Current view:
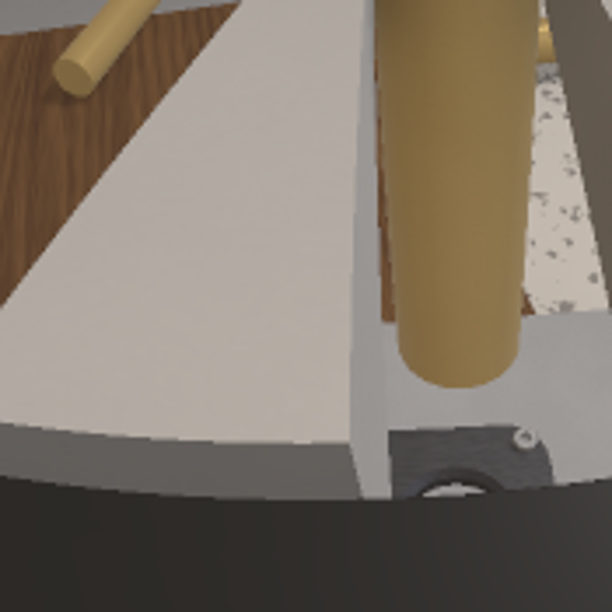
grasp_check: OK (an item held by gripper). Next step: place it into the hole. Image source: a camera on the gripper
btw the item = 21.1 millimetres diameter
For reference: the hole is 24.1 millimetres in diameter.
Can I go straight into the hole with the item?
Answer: No. Tilt the item's tail end 3.2° toward the camera, pivoting on its tip. Move the item 4.7 mm toward the camera. Then guide it straight in.
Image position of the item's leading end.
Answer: [458, 340]
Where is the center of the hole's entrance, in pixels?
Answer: [456, 517]
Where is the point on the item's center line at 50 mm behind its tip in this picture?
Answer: [457, 120]
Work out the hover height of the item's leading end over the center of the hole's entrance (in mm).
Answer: 72.0 mm
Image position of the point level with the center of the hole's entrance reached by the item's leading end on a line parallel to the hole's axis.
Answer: [460, 500]
